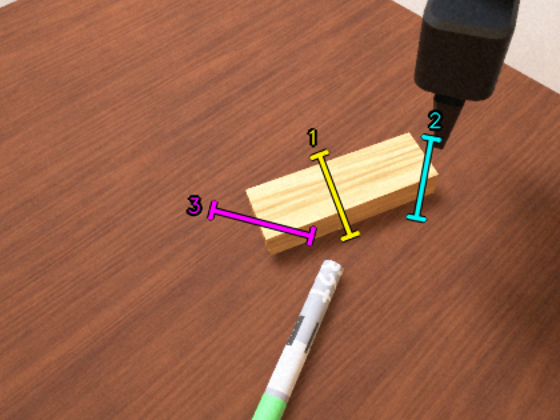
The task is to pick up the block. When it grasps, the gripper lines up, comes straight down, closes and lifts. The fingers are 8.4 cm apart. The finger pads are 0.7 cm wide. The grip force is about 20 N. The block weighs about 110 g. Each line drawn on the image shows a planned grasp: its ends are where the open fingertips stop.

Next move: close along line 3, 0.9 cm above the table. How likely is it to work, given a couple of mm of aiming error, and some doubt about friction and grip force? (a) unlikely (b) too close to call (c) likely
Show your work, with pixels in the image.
Open fingertips: (212, 210) and (311, 236)
Way in: a finger hits the block at (312, 222).
Answer: a
